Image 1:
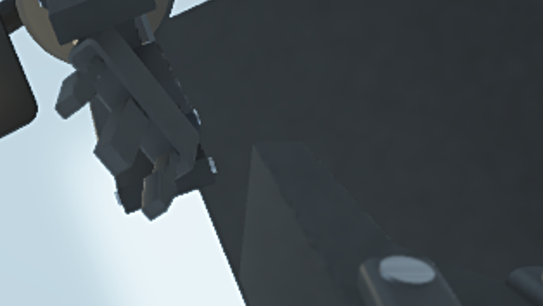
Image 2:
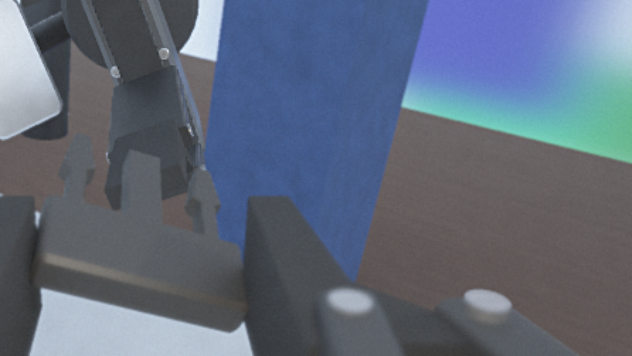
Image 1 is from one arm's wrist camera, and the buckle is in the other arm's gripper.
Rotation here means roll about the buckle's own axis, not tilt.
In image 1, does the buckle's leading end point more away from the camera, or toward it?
Toward
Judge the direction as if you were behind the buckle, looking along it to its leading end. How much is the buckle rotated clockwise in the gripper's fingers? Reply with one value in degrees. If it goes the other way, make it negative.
19
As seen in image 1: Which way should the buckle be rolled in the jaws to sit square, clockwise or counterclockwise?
Clockwise
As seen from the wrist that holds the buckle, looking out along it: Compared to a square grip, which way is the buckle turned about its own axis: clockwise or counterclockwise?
Clockwise
